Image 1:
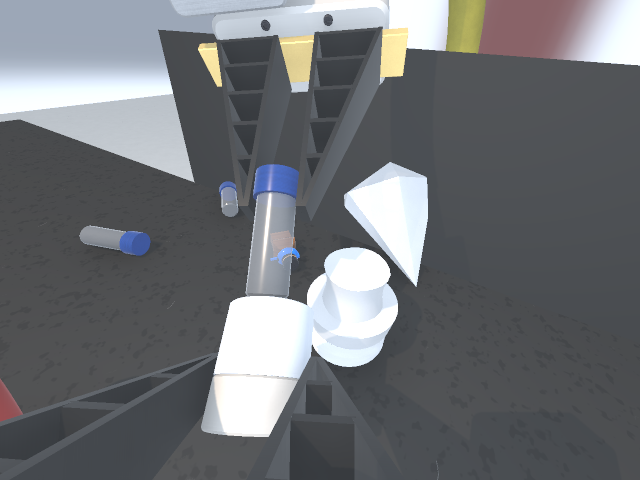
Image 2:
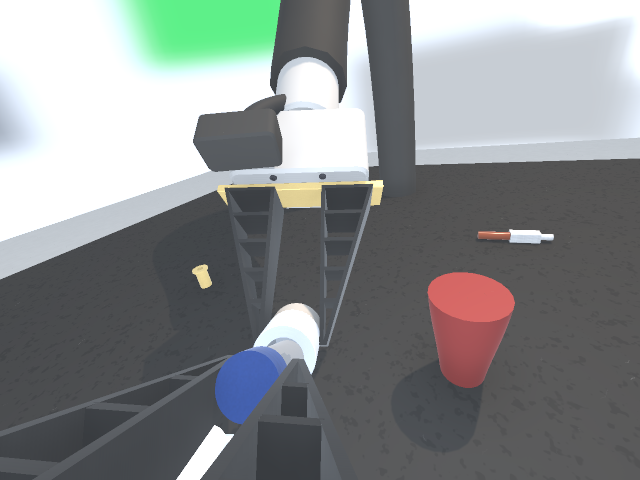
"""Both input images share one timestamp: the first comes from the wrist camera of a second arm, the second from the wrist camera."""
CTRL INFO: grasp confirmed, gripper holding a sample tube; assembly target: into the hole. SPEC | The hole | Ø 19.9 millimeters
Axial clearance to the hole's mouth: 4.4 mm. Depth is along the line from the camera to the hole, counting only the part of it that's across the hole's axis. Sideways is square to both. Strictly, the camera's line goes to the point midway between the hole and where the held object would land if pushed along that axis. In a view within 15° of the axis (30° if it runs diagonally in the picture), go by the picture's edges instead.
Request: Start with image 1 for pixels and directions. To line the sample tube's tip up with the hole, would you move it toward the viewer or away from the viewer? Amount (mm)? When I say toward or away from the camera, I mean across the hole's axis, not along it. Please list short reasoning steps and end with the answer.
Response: Image 1: tip at (267, 296), hole at (272, 309)
Image 2: tip at (287, 358), hole at (283, 357)
Let g be the gap along the axis, d the offset away from image 1's camera, and s the offset to the right in image 1
s ≈ -3.0 mm
In image 1 it looks 4.5 mm out along the axis: 0.96 g - 0.27 d = 4.5
In image 2 it looks -0.1 mm out along the axis: 0.47 g + 0.65 d + 0.6 s = -0.1
Solving: g = 4.5 mm, d = -0.6 mm
=> away, 0.6 mm

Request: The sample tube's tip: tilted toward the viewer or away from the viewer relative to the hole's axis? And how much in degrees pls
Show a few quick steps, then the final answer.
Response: Tip at (267, 296)
50 mm back along its center line: (278, 179)
If it were straight, that would be at (283, 197)
The difference has a component of 20.5 px toward the viewer
At about 1.38 px/mm, that's 20.5 / 1.38 = 14.9 mm
Its tail end leans asin(14.9 / 50) = 17° that way, so its tip points away from the viewer
=> away, 17°

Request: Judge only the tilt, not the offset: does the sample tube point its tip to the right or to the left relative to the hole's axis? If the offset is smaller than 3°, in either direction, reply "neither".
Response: right
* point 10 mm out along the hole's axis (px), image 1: (276, 285)
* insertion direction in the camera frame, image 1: [-0.05, 0.85, -0.52]
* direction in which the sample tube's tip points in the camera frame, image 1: [-0.05, 0.97, -0.24]
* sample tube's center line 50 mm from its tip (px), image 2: (249, 384)
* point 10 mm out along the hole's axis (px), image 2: (279, 367)
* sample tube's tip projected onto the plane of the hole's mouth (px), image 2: (289, 354)
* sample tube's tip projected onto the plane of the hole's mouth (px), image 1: (265, 308)
